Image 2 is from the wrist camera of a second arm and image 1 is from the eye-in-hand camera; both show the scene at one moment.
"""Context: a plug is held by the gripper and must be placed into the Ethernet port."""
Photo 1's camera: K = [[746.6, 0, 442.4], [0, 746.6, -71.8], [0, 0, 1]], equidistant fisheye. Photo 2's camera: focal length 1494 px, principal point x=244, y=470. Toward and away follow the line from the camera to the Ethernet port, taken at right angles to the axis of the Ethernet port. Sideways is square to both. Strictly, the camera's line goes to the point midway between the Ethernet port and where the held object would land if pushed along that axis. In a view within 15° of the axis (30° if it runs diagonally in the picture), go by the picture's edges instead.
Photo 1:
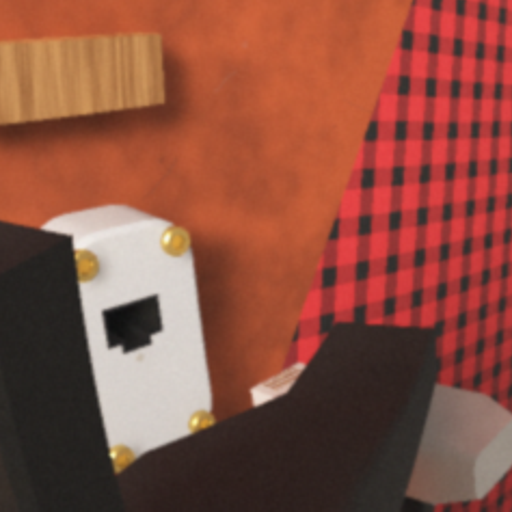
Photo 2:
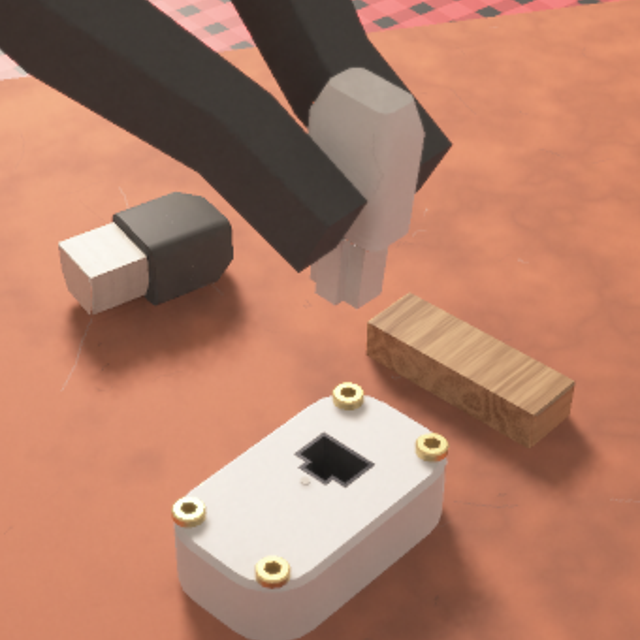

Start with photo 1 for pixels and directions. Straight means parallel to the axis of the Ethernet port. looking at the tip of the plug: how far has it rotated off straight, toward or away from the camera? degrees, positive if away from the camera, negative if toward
-2°
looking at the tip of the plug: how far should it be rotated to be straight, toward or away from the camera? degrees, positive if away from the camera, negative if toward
+2°
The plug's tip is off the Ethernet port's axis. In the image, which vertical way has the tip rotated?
Down
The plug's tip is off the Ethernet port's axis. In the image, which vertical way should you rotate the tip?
Up
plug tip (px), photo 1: x=277, y=391
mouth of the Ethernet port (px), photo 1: x=133, y=321
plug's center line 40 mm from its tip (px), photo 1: x=492, y=456
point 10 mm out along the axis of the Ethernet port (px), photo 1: x=159, y=337
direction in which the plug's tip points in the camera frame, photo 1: [-0.86, 0.10, 0.51]
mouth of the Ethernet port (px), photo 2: x=334, y=459
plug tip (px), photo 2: x=345, y=287
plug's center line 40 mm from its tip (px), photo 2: x=370, y=94
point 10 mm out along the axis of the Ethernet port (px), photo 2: x=335, y=423
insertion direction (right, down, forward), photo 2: [0.02, 0.71, 0.70]
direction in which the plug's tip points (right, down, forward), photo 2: [-0.05, 0.69, 0.72]
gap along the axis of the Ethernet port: 43.5 mm
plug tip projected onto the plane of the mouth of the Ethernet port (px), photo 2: x=340, y=459
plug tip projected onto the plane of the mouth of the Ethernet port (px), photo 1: x=135, y=317
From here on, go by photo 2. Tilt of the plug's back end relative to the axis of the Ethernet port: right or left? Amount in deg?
right, 5°
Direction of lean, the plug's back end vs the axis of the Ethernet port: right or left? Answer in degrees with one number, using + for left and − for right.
-5
